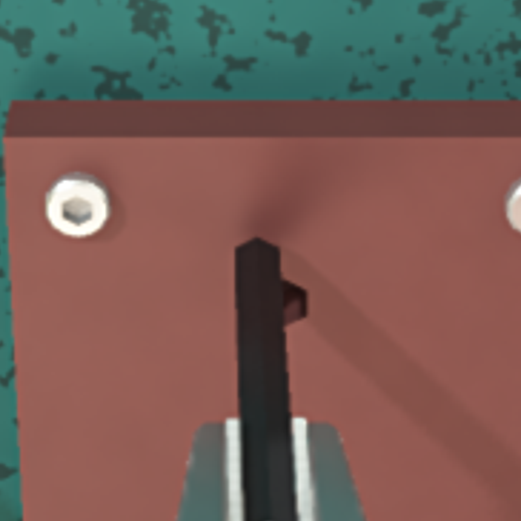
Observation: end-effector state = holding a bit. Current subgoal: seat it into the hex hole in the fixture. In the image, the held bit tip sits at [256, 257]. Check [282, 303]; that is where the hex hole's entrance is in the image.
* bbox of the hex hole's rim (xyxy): [256, 279, 308, 326]
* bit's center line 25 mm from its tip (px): [267, 472]
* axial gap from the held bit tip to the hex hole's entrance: 2 mm
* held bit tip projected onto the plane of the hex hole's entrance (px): [256, 245]

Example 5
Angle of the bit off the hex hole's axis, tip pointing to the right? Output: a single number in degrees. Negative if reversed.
0

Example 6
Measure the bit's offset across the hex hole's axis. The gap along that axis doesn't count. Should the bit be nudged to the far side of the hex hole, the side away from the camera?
Yes

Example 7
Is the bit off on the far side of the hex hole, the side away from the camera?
No

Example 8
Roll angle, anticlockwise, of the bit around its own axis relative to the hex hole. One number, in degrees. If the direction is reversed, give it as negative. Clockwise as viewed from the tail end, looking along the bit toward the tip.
1
